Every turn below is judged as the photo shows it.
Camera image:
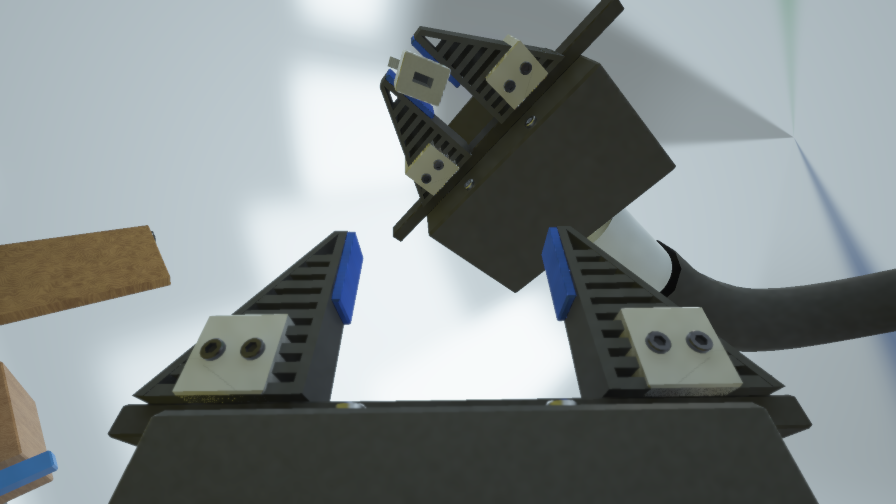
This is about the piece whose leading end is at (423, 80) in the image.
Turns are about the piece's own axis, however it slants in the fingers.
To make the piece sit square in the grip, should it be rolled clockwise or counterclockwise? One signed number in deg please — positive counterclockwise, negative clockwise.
-20.7
